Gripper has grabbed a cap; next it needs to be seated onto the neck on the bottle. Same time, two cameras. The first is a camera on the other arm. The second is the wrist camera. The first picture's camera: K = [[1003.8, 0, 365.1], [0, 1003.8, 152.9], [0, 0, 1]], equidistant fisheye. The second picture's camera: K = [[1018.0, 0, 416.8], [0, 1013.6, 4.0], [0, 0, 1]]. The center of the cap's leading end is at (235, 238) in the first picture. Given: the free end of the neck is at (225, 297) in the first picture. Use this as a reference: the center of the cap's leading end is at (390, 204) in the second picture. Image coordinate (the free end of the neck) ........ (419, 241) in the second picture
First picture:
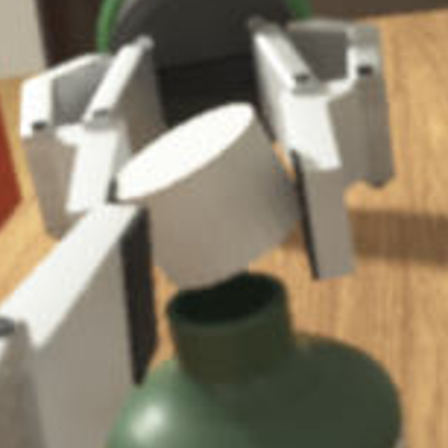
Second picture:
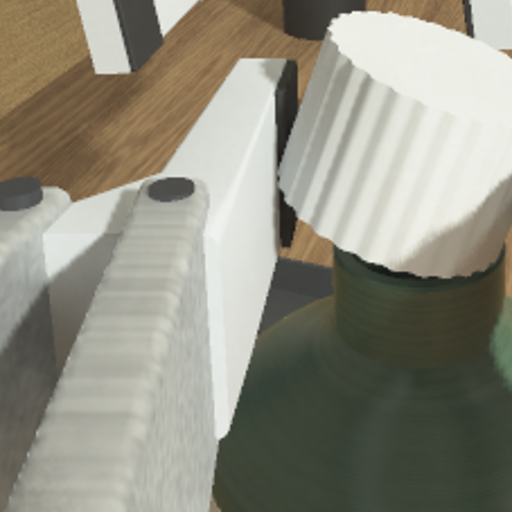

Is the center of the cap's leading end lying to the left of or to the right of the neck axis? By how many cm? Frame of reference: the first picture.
Right, 0.43 cm
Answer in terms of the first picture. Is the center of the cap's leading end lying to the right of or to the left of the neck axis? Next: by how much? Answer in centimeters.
Right, 0.43 cm
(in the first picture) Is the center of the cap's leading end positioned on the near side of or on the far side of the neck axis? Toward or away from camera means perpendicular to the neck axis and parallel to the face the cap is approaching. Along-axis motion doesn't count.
Far side
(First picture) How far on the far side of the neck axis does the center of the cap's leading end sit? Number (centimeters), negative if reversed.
0.65
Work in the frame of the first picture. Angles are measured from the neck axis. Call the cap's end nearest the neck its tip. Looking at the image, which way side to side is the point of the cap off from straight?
Right
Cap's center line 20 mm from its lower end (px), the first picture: (185, 158)
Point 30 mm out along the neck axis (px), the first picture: (198, 159)
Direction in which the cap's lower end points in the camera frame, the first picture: [0.45, 0.82, 0.35]
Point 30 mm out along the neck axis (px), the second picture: (419, 49)
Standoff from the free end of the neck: 0.95 cm
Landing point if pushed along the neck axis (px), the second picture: (391, 265)
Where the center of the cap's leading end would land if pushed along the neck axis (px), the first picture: (243, 280)
